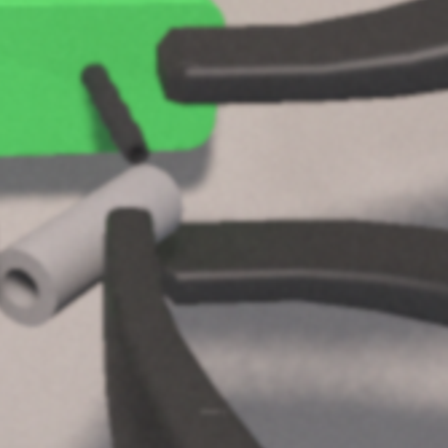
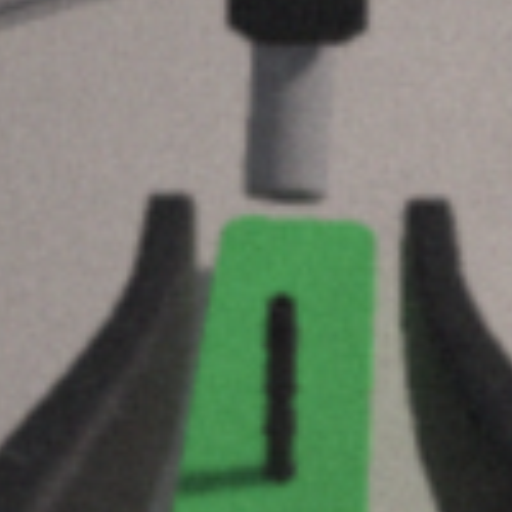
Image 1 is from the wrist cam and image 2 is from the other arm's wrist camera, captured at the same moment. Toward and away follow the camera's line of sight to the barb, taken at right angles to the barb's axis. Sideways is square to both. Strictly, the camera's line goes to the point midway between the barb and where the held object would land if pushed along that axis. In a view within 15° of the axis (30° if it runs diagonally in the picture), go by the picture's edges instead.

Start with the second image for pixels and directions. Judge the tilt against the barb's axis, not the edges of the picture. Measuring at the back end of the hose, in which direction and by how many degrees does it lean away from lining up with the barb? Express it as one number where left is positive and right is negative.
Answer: -2°
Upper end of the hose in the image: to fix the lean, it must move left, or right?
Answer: left
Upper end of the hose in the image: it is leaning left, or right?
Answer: right
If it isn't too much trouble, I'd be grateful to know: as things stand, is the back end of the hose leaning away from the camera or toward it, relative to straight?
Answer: Away
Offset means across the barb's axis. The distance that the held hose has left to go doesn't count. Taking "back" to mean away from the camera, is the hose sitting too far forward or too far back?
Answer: too far back
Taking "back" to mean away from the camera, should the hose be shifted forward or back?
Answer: forward
